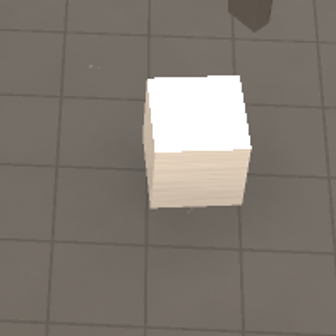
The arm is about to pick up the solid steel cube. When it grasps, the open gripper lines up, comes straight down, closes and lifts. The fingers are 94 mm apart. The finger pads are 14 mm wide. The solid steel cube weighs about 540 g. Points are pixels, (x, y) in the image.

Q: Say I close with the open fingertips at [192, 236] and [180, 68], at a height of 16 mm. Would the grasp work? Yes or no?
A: Yes
